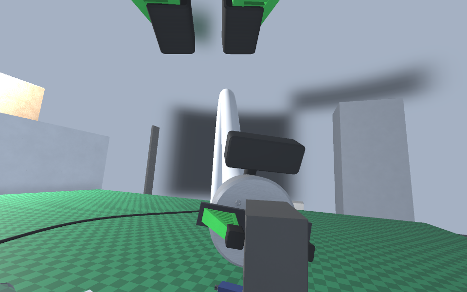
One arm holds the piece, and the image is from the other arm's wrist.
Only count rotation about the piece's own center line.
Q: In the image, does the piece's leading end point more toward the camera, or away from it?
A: toward
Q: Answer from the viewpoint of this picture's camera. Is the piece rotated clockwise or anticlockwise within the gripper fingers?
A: anticlockwise
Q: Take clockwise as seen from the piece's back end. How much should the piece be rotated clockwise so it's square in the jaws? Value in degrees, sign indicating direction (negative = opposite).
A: -8.7
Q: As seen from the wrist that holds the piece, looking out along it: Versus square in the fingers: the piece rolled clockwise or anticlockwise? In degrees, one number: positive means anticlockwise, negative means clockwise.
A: -8.7
